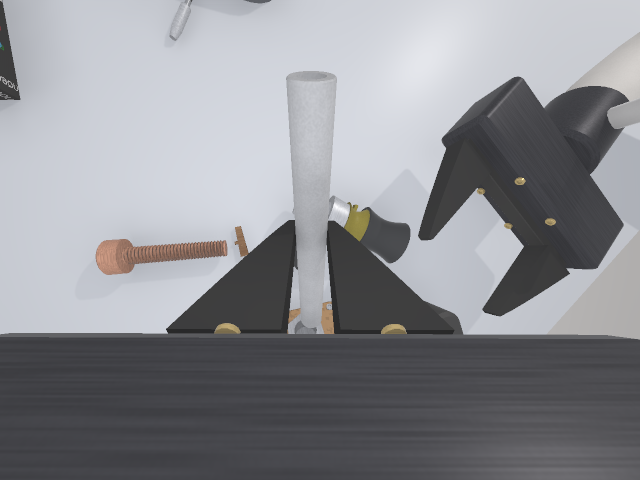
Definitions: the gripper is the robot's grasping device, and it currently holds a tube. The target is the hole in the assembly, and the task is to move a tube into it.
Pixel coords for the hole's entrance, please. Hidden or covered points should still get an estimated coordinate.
(305, 329)
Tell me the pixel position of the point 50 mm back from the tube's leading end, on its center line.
(311, 273)
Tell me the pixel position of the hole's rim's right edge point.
(316, 329)
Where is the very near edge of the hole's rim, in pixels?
(305, 340)
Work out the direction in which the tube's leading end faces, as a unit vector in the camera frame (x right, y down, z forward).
[-0.01, 0.71, 0.71]
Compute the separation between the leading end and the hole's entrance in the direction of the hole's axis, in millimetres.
5 mm
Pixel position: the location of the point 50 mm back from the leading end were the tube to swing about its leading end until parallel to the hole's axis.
(311, 273)
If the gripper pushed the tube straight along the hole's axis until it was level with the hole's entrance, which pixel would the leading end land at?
(311, 321)
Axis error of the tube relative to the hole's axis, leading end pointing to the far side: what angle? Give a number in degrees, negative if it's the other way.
0
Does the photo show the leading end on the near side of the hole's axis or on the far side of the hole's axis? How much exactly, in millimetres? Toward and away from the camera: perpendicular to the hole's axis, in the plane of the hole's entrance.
far side, 6 mm
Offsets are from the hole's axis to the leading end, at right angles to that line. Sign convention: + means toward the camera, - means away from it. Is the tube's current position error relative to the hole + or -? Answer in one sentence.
The error is -.
